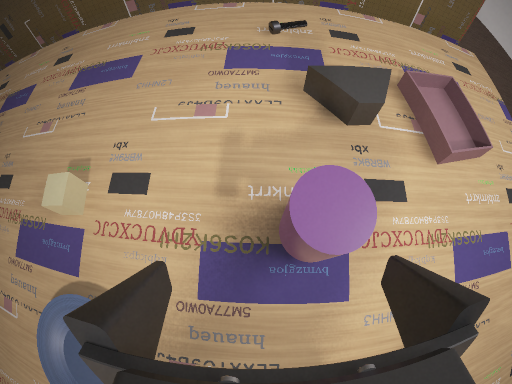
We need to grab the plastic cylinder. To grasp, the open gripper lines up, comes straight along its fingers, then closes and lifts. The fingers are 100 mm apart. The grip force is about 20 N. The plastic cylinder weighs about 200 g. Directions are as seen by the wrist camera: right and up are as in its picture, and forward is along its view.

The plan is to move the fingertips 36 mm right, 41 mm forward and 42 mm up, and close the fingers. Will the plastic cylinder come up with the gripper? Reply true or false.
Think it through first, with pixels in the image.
Open fingertips: (250, 185) and (401, 185)
Their height above the table: 89 mm
Way in: clear.
Between the pads: nothing. They close 8 mm short of it.
Answer: false
